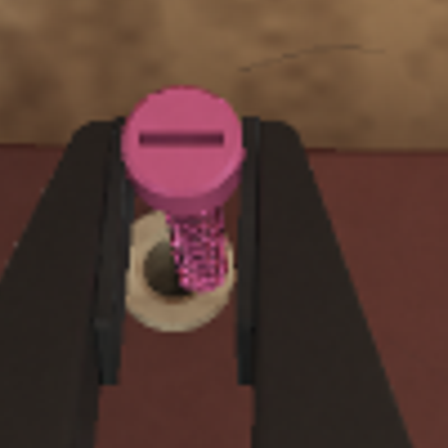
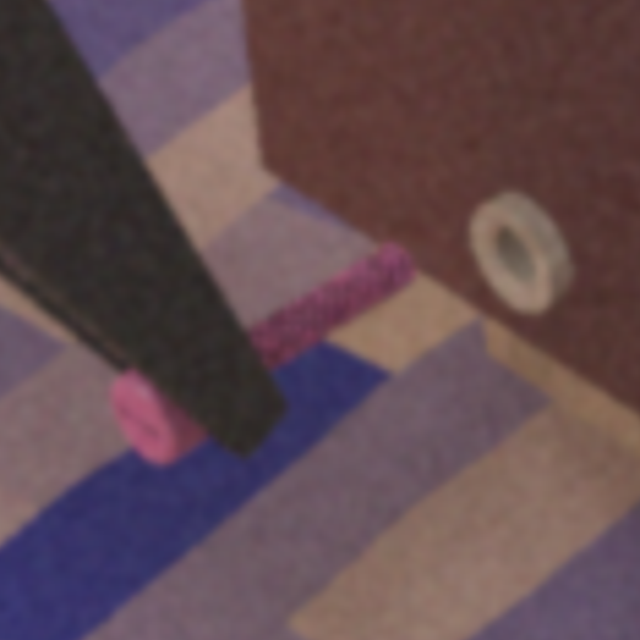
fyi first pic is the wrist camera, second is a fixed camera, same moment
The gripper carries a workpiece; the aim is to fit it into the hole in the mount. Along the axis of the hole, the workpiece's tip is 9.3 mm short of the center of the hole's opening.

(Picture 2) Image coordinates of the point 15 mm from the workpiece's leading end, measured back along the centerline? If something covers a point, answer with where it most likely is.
(258, 350)
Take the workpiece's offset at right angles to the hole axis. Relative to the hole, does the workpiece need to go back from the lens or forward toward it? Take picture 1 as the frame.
Back from the lens, 3.4 mm.
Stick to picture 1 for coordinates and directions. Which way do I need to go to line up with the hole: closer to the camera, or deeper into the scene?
Deeper into the scene.
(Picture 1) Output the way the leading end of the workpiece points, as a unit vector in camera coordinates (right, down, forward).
[0.00, 0.31, 0.95]
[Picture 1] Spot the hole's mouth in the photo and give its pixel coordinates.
(173, 265)
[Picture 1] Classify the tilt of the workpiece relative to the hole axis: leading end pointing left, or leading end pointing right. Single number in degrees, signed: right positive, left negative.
1
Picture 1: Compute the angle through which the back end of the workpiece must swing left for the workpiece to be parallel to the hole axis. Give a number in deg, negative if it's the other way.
-1
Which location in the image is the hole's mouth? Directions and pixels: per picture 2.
(510, 259)
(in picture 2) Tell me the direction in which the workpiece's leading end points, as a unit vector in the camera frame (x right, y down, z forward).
[0.71, -0.48, 0.51]
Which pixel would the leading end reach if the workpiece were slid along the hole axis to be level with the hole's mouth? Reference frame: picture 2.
(486, 215)
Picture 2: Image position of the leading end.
(400, 264)
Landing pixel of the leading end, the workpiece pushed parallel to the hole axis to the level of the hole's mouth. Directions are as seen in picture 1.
(206, 302)
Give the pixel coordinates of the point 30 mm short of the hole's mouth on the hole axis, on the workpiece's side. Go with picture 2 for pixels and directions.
(224, 424)
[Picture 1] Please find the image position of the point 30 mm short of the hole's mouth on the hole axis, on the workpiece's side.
(153, 134)
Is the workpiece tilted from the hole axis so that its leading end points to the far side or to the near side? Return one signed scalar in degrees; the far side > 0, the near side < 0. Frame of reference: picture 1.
-1
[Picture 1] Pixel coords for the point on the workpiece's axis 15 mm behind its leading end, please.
(192, 203)
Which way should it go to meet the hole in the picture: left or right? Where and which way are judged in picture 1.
Left
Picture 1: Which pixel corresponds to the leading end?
(202, 269)
